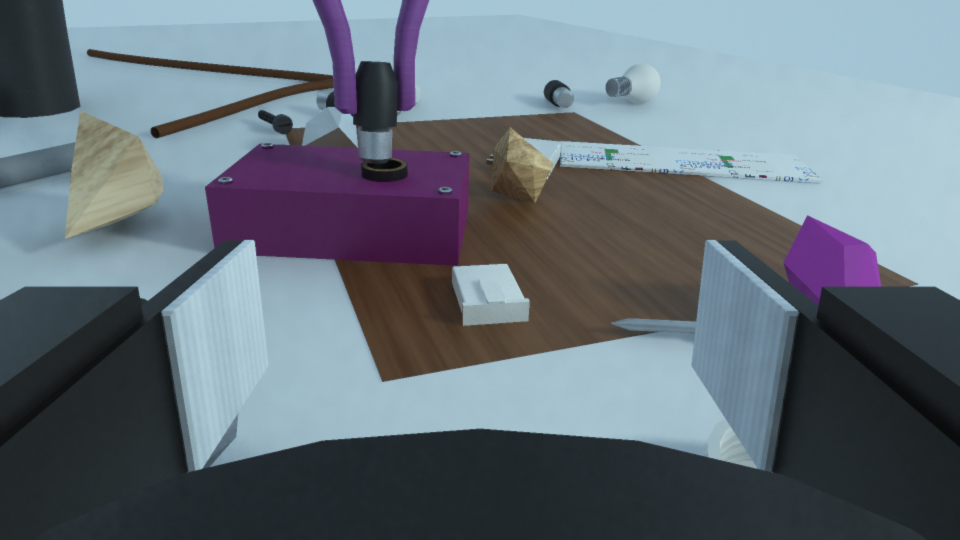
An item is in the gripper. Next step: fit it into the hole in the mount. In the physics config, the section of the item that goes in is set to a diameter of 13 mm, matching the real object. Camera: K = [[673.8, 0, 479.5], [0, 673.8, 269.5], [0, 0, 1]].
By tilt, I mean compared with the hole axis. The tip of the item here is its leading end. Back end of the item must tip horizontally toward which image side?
Left
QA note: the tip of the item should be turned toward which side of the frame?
Right
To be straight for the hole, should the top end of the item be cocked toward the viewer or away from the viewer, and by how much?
Toward the viewer, 7°
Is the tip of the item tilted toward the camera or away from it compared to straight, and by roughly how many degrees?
Toward the camera, 7°
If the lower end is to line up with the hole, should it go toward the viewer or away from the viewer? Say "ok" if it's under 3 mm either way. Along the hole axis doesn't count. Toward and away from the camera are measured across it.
ok
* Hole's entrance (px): (384, 164)
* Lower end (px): (374, 161)
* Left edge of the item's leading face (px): (362, 161)
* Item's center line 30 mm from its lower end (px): (375, 80)
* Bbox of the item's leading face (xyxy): [363, 159, 386, 163]
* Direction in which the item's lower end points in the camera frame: [-0.06, 0.94, 0.32]
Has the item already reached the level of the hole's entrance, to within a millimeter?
Yes
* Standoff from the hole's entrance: 1 mm
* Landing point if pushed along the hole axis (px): (374, 163)
